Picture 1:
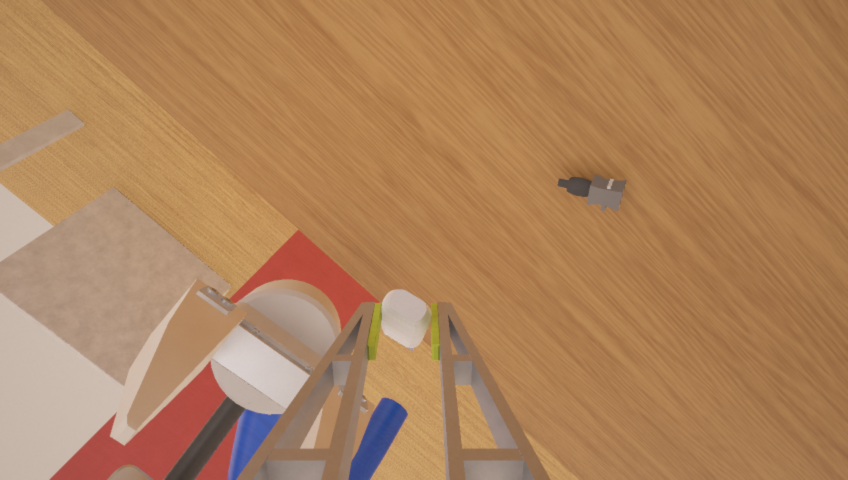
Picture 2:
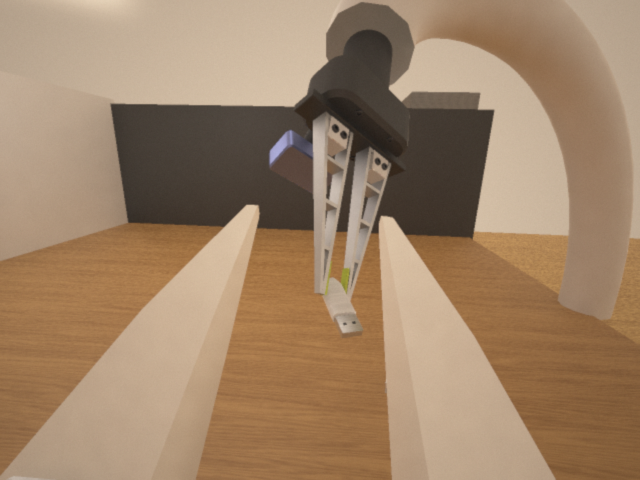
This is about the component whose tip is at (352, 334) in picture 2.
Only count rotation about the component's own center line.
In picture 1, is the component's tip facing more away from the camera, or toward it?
Away
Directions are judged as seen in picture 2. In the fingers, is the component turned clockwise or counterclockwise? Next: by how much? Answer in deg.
Counterclockwise, 31°
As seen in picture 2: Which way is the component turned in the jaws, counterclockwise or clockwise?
Counterclockwise
